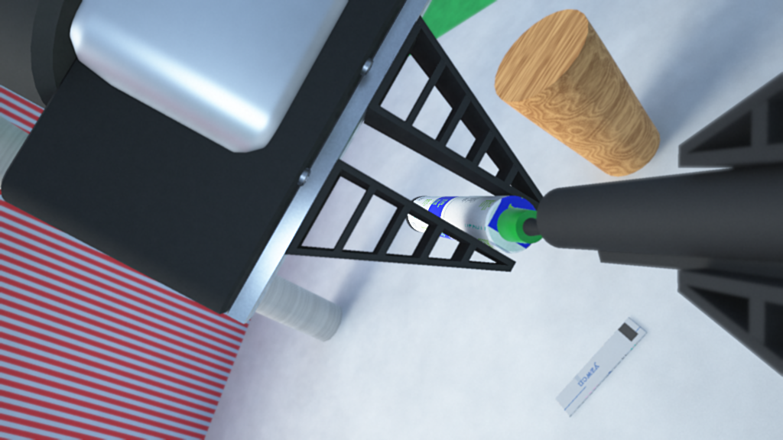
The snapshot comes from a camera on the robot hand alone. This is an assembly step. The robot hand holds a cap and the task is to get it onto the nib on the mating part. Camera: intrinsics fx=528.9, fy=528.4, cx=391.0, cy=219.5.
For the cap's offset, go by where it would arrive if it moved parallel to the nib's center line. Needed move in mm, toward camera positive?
-2.2 mm
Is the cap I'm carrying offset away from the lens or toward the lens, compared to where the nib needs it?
It's offset toward the lens.
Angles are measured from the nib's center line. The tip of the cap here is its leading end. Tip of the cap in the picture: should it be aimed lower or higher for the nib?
higher
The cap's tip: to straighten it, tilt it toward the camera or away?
Away, by 7°.
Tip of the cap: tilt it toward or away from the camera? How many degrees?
Away, 7°
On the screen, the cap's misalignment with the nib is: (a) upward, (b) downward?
(a) upward
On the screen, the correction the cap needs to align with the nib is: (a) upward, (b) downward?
(b) downward
